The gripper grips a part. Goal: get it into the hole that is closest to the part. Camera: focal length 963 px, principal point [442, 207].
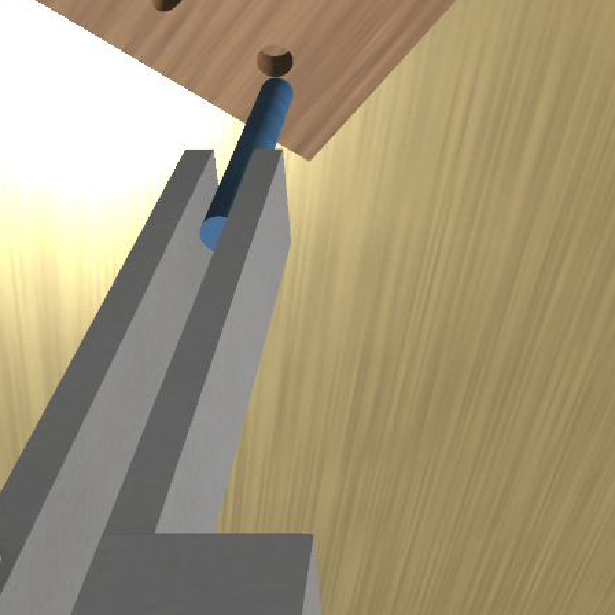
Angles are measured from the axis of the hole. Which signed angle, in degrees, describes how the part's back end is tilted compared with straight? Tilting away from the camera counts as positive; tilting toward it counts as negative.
-9°
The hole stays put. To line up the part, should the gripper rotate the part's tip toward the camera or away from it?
Rotate the tip 9° toward the camera.
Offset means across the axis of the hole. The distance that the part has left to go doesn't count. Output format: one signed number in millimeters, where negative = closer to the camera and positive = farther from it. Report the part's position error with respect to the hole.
4.0
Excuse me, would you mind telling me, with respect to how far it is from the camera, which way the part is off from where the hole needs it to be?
Too far from the camera
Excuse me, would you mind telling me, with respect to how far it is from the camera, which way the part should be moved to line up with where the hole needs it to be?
Nearer the camera
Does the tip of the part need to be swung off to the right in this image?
No.
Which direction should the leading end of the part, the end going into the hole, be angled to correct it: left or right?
left
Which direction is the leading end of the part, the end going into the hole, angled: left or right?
right
